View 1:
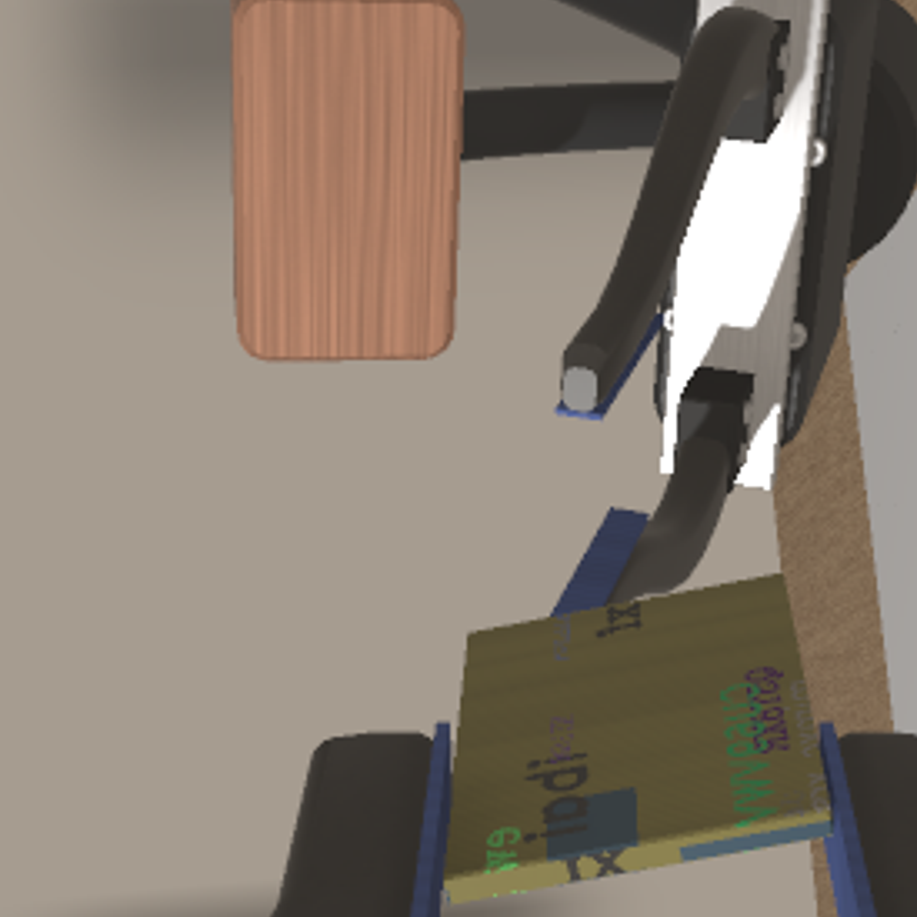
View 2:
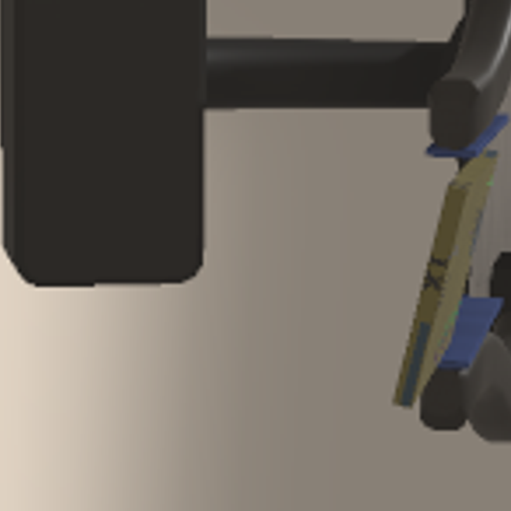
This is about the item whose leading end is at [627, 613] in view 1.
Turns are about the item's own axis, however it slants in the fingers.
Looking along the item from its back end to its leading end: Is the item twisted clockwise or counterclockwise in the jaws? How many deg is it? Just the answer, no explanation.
counterclockwise, 12°
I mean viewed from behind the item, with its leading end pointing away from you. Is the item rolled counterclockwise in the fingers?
yes
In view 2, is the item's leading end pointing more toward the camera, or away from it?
toward
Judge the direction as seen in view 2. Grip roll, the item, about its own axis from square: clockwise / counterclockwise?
clockwise
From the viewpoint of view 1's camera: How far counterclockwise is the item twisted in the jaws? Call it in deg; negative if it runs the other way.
12
